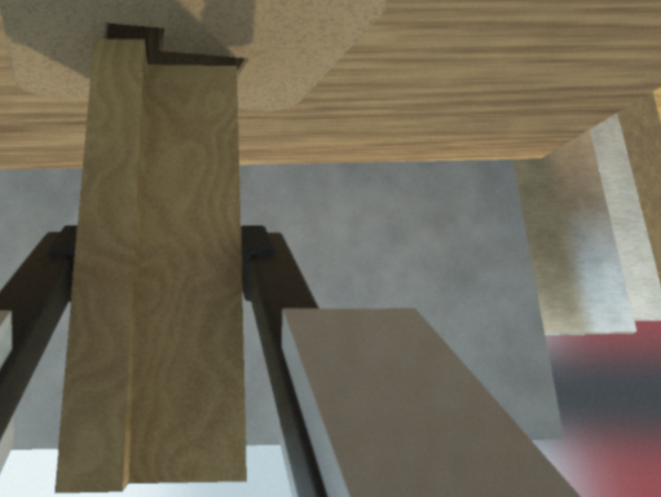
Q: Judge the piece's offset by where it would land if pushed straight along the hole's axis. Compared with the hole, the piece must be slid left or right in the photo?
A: Right
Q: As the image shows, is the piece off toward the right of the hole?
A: No
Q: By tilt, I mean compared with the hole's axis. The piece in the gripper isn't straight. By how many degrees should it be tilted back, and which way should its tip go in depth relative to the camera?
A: 5°, tip toward the camera
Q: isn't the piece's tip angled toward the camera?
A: no
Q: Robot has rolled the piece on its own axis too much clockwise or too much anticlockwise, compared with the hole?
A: anticlockwise
